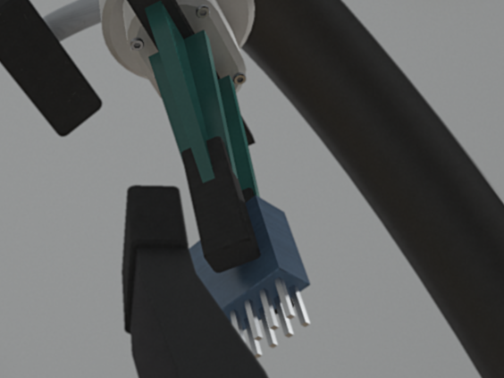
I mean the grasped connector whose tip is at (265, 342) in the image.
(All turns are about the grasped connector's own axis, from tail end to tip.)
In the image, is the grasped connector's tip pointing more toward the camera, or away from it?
toward
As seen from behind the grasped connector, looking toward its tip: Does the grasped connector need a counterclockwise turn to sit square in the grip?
yes
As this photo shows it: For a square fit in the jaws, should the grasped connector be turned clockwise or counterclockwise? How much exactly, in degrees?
clockwise, 22.4 deg
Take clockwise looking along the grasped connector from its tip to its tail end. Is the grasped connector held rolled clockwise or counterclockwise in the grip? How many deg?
counterclockwise, 22.4 deg
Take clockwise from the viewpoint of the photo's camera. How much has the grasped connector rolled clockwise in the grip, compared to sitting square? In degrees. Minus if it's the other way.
-22.4
